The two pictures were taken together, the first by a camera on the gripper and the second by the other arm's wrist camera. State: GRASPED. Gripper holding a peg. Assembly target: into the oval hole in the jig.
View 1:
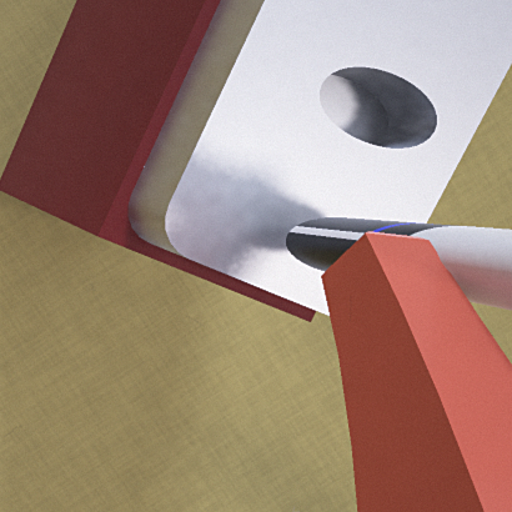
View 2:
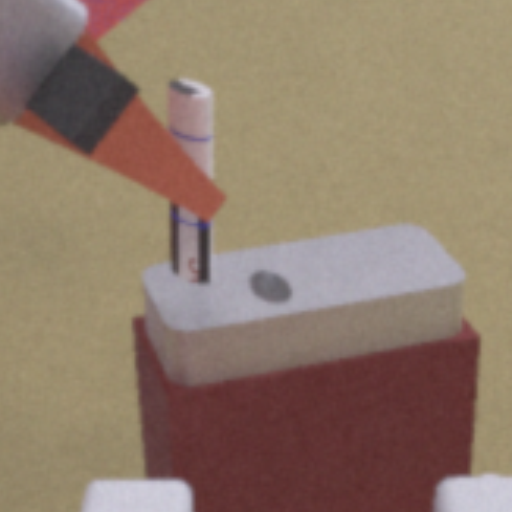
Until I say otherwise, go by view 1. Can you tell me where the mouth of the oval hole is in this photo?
(378, 108)
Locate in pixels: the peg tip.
(344, 246)
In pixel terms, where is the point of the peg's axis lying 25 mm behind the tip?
(496, 267)
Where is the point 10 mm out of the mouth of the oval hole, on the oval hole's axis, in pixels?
(432, 104)
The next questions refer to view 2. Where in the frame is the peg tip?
(191, 272)
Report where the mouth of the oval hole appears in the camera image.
(270, 286)
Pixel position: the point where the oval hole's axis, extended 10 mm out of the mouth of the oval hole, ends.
(269, 252)
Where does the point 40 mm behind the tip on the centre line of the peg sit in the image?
(189, 120)
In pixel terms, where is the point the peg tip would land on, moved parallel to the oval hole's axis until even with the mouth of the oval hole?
(192, 299)
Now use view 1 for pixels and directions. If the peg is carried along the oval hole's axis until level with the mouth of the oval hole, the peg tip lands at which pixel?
(310, 237)
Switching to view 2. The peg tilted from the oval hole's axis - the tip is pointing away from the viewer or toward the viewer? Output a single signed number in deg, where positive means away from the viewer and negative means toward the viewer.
-4
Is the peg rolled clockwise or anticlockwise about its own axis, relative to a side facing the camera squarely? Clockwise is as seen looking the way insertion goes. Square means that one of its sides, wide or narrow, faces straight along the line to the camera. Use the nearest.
anticlockwise
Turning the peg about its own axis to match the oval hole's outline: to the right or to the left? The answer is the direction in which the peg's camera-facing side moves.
left
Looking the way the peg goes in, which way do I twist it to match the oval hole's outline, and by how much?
Clockwise, 15°
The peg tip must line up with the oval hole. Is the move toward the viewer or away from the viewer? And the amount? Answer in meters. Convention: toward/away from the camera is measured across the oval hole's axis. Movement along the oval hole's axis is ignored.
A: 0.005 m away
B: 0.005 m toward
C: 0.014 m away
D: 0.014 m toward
A
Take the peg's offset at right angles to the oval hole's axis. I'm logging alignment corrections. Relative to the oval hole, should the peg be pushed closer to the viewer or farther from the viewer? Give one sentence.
It should be pushed farther from the viewer.
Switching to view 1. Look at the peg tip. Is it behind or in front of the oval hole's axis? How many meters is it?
in front, 0.006 m
